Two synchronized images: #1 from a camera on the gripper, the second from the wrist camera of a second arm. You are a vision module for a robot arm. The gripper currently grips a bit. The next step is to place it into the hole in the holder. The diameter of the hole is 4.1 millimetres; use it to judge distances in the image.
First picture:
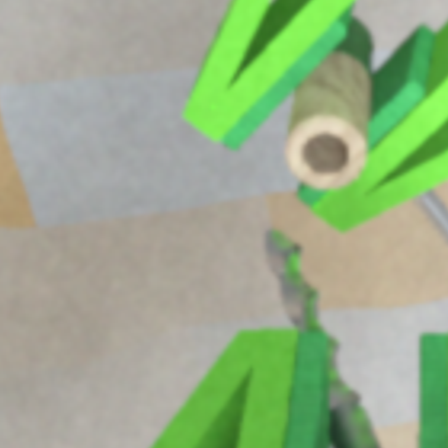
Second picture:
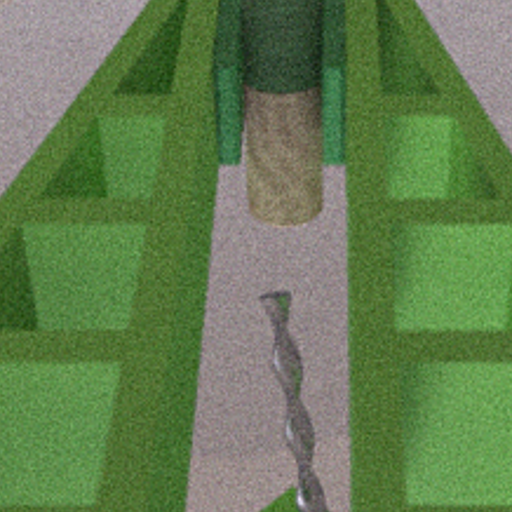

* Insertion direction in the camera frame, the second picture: [0.00, -0.91, -0.42]

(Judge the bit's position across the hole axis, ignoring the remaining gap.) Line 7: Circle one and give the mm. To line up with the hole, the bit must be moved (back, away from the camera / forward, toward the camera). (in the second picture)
Forward, toward the camera, 4 mm

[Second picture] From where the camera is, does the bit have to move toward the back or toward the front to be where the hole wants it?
front

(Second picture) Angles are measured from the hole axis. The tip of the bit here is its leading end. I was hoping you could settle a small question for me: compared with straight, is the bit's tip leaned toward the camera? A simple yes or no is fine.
No

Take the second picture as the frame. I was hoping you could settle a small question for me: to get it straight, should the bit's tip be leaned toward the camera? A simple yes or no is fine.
Yes

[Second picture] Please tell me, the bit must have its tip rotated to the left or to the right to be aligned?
To the right.

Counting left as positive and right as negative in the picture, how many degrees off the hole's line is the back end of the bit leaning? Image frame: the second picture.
-8°
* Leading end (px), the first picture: (280, 241)
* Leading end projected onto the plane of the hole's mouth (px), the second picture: (272, 190)
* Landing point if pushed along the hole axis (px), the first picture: (289, 173)
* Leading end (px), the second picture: (274, 294)
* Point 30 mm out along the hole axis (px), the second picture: (289, 454)
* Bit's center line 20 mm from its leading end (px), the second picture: (304, 468)
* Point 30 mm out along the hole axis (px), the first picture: (306, 336)
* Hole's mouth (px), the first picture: (325, 155)
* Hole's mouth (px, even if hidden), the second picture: (285, 209)
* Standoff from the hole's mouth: 12 mm

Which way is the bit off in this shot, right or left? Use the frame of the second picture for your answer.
It's off to the left.

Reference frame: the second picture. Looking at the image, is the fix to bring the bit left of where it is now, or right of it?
The fix is to bring it right.
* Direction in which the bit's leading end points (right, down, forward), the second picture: [-0.15, -0.96, -0.24]
